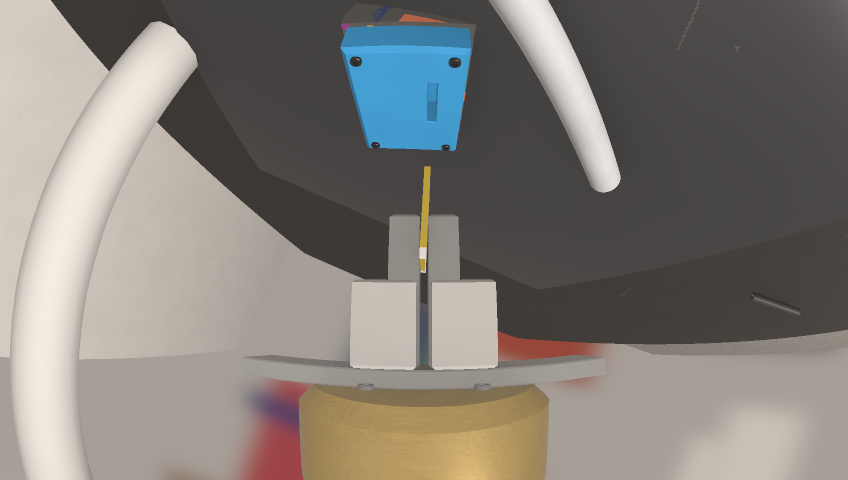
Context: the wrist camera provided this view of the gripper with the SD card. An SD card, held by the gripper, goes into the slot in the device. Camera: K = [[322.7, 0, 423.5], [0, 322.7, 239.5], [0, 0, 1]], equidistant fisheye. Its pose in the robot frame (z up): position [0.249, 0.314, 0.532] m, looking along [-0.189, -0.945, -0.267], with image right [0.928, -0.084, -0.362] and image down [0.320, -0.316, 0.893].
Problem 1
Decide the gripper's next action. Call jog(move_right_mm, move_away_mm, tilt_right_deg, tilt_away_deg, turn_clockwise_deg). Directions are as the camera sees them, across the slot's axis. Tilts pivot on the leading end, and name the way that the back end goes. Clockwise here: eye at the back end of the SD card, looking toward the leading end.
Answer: jog(0.1, -0.4, 0, 0, 0)

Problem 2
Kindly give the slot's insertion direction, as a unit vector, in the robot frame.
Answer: [-0.31, 0.03, -0.95]

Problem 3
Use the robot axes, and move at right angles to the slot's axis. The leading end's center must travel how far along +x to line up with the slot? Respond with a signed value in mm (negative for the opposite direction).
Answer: 0

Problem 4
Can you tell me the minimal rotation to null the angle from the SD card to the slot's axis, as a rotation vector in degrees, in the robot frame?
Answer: [0, 0, 0]
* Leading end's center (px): [427, 181]
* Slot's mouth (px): [431, 104]
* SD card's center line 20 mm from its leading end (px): [424, 232]
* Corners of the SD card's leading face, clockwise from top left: [424, 165], [430, 166], [429, 195], [424, 194]
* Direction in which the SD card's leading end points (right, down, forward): [0.05, -0.96, 0.28]
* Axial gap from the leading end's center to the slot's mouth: 38 mm
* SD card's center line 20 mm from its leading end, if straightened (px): [424, 232]
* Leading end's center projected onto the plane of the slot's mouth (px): [431, 104]
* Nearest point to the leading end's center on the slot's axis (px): [427, 181]
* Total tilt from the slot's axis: 0 degrees
